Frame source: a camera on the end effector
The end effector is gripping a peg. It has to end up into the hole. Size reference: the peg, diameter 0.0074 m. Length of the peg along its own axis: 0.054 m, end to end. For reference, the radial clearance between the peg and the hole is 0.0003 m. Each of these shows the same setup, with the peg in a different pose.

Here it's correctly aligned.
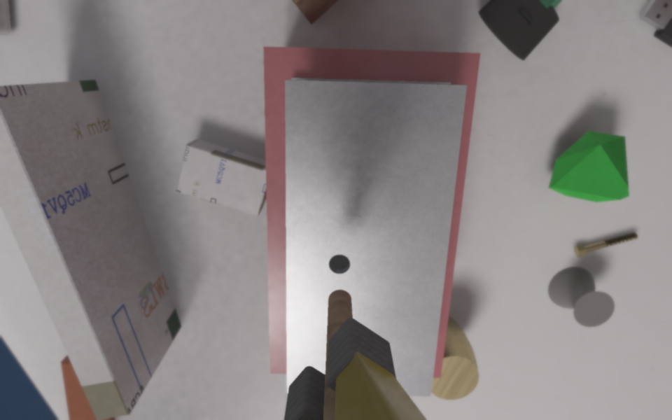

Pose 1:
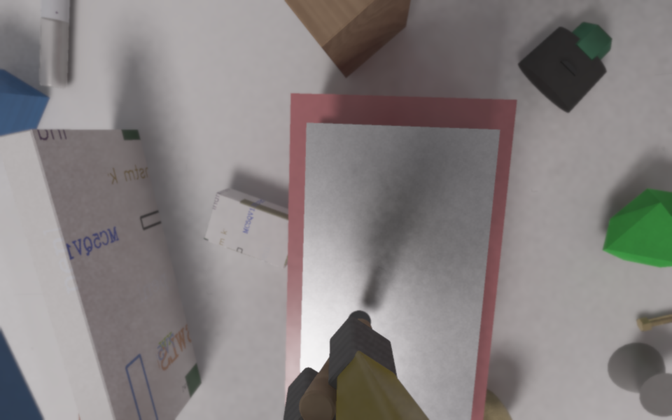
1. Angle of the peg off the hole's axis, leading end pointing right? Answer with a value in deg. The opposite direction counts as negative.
7
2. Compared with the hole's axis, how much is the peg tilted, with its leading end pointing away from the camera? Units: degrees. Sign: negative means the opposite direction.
7
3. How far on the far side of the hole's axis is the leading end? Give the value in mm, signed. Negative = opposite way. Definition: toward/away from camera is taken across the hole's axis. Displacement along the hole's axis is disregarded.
-1.2
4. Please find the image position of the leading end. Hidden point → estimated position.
(361, 329)
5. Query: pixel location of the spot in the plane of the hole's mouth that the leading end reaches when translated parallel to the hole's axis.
(362, 318)
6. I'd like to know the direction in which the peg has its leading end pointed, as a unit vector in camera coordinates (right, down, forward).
[0.22, -0.03, 0.97]

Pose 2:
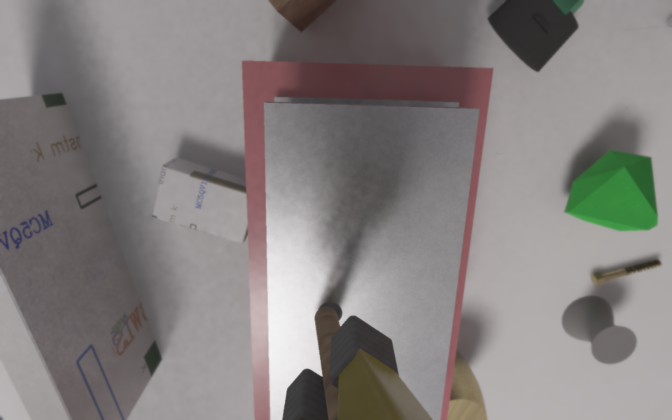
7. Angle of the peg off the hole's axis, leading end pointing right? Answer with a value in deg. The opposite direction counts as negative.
-6
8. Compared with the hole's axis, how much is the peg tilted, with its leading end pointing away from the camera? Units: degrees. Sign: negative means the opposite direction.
9
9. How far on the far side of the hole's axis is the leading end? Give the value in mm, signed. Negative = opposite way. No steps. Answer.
1.1
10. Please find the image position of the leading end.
(325, 317)
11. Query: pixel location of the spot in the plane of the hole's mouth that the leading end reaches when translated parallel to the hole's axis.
(325, 316)
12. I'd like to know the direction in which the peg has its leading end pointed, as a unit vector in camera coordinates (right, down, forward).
[-0.11, -0.16, 0.98]

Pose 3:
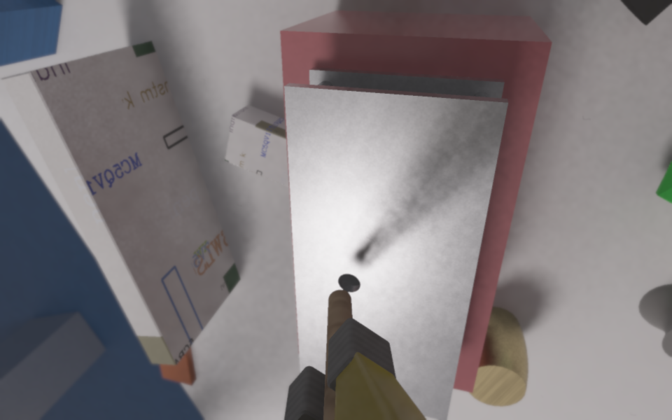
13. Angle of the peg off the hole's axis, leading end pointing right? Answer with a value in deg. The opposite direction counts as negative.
-11
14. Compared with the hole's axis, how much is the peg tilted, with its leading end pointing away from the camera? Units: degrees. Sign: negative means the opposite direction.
16
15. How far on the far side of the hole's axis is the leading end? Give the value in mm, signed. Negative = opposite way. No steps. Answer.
-2.2
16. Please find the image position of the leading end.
(339, 299)
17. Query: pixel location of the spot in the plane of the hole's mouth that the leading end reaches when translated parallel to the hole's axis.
(348, 277)
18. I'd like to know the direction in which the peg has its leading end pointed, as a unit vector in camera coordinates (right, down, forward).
[0.00, -0.31, 0.95]

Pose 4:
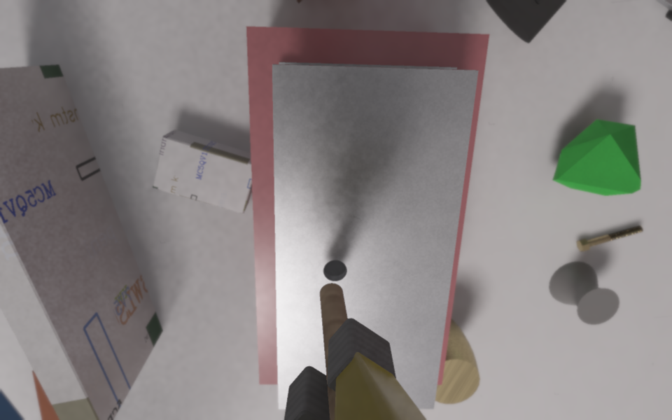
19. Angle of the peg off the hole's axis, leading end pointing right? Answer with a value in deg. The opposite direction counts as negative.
-3
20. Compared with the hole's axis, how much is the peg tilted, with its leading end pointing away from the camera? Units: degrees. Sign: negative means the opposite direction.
-3
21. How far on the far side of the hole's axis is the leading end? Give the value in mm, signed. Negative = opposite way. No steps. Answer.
1.9
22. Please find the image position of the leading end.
(331, 292)
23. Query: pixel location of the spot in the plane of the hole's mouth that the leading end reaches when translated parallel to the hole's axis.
(330, 276)
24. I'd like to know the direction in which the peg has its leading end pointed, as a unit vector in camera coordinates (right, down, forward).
[-0.08, -0.38, 0.92]

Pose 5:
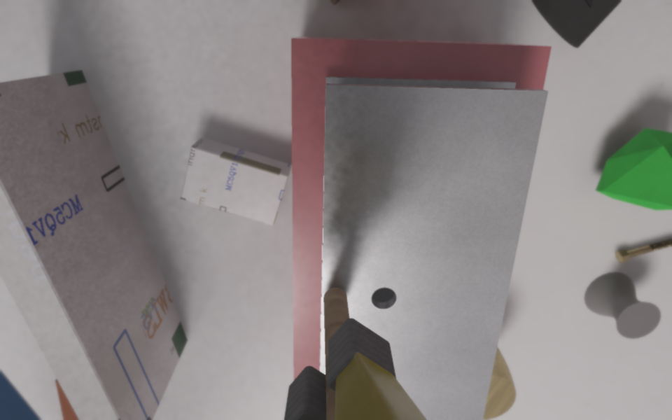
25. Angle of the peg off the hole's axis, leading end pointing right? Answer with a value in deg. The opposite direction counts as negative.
-1
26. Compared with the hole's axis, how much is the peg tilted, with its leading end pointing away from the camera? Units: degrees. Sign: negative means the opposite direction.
2
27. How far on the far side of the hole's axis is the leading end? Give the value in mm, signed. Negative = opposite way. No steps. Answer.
-2.8
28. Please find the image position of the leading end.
(335, 297)
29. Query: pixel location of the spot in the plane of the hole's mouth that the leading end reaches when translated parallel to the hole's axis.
(335, 296)
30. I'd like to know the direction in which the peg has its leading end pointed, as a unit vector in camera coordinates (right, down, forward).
[-0.04, -0.33, 0.94]

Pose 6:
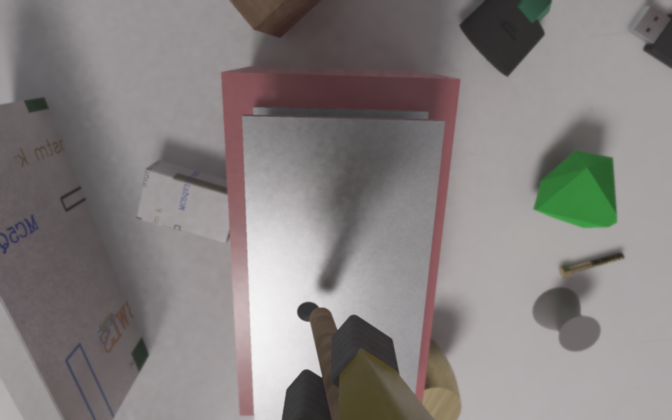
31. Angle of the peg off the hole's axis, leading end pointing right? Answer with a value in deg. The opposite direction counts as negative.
-7
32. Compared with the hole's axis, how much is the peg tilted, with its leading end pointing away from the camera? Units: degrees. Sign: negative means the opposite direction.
10
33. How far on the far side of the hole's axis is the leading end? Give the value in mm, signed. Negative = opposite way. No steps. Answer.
-3.4
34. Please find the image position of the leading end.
(320, 317)
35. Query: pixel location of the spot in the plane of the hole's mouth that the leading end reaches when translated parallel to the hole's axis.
(320, 303)
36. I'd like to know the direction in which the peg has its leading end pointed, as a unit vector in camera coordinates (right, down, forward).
[-0.15, -0.17, 0.97]

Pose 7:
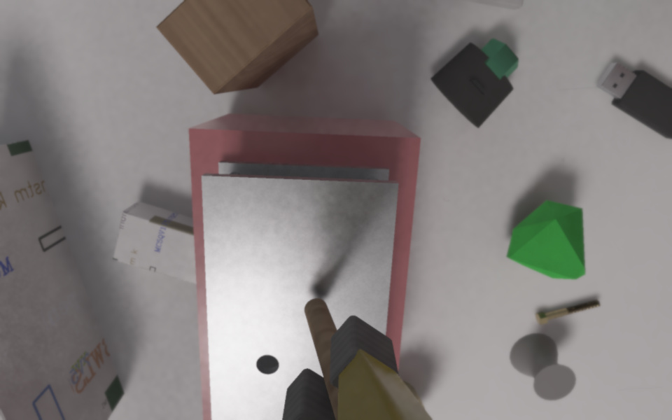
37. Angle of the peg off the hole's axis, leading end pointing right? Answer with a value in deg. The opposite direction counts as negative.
-10
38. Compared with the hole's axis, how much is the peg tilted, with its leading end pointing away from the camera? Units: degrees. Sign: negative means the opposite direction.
3
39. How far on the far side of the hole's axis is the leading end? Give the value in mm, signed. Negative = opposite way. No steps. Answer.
-26.1
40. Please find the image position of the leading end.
(315, 308)
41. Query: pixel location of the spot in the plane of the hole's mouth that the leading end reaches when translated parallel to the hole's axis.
(315, 300)
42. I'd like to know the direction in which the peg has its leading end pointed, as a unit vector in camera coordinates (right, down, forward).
[-0.20, -0.25, 0.95]
